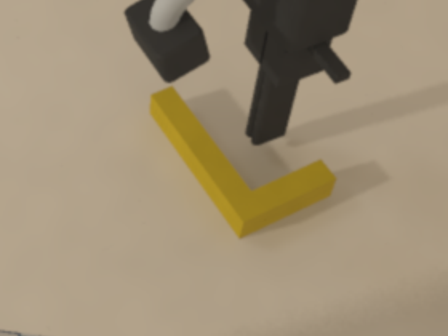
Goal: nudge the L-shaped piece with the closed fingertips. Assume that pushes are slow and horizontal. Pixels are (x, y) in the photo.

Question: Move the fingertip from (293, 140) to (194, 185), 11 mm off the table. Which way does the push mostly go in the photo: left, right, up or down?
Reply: left

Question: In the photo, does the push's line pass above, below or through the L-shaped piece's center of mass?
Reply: Through it

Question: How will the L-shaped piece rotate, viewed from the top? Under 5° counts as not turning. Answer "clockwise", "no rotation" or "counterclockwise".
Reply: no rotation
